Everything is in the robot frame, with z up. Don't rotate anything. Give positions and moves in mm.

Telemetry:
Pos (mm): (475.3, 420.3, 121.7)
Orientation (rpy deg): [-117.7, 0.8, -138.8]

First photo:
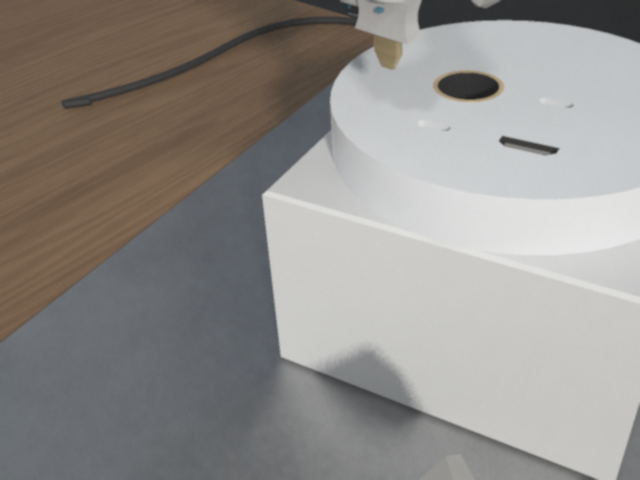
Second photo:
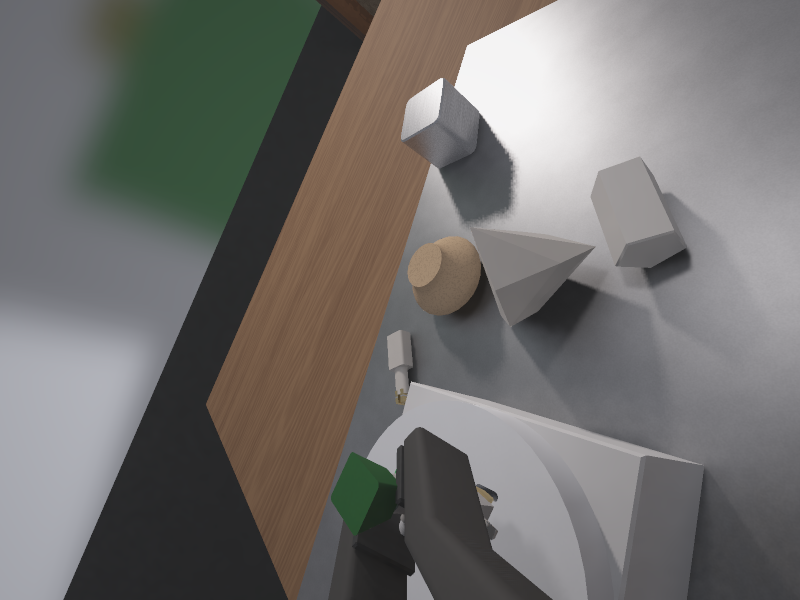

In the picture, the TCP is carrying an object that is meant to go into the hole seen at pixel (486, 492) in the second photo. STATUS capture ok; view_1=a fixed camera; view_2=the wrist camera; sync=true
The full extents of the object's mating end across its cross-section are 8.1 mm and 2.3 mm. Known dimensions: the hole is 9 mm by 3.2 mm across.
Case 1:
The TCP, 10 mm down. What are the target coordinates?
(475.3, 420.3, 111.7)
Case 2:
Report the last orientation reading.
[-117.7, 0.8, -138.8]
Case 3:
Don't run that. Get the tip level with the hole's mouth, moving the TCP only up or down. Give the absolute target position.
(475.3, 420.3, 106.3)
